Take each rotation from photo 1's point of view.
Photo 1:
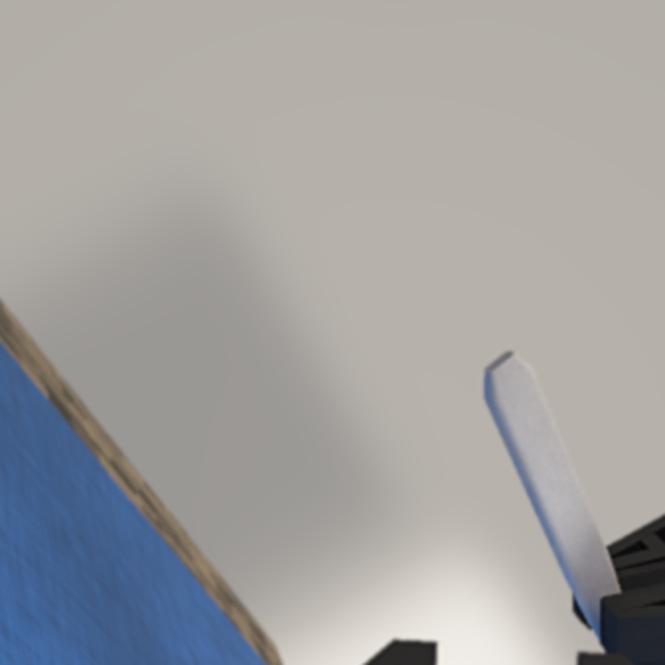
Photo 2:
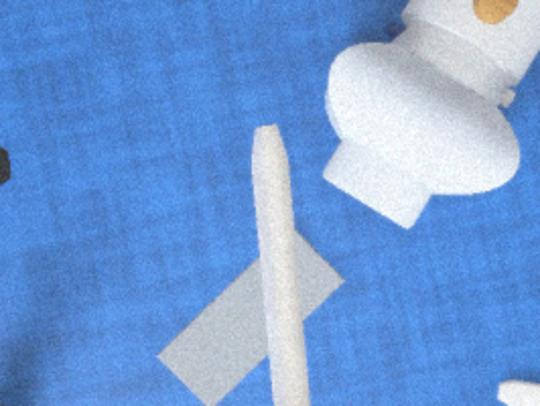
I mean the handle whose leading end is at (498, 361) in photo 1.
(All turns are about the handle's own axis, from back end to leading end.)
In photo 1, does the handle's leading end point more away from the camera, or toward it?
Toward
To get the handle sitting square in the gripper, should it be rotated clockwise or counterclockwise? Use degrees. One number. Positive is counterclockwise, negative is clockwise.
-16
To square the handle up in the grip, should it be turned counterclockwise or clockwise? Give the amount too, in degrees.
Clockwise, 16°
